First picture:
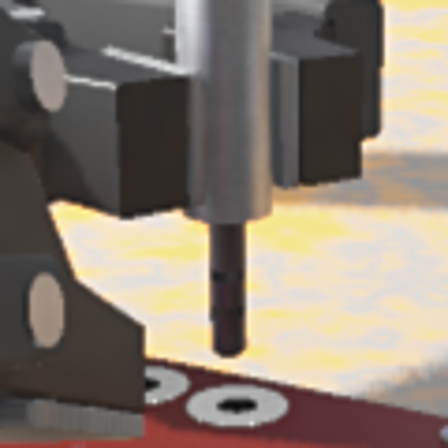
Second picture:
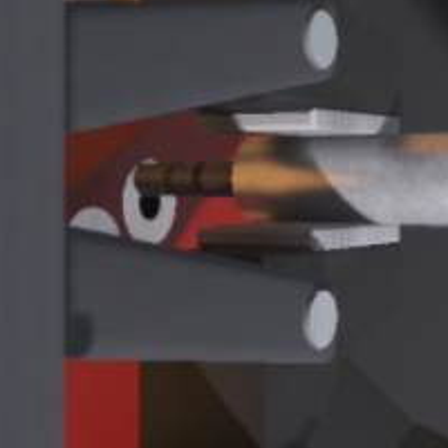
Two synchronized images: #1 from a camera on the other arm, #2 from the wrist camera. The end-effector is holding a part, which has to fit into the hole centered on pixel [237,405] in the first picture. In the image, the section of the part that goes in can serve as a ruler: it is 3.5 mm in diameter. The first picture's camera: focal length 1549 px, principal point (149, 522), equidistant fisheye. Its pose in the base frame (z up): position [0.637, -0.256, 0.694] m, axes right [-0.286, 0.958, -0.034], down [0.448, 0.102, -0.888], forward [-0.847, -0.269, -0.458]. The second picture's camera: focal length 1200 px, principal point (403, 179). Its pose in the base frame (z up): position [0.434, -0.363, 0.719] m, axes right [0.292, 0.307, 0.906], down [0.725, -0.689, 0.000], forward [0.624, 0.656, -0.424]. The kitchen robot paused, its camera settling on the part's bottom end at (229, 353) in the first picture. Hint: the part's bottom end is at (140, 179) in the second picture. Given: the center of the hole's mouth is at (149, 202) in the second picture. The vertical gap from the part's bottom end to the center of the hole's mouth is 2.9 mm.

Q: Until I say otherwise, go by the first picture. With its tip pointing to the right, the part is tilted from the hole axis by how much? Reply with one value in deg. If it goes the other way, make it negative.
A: 0
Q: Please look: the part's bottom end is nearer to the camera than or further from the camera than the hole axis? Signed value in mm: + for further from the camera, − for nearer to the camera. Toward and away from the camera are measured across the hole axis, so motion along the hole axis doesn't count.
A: 5.9
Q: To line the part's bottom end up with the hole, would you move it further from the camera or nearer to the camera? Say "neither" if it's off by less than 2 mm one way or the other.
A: Nearer
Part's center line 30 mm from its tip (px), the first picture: (223, 40)
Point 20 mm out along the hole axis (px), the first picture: (234, 196)
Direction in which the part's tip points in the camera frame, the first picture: [0.03, 0.89, 0.46]
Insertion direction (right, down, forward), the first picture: [0.03, 0.89, 0.46]
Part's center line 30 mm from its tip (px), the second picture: (402, 179)
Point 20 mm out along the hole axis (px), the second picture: (310, 204)
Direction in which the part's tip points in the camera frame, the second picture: [-0.91, 0.00, 0.42]
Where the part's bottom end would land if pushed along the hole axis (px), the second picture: (118, 179)
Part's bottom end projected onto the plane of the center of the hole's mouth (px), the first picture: (229, 381)
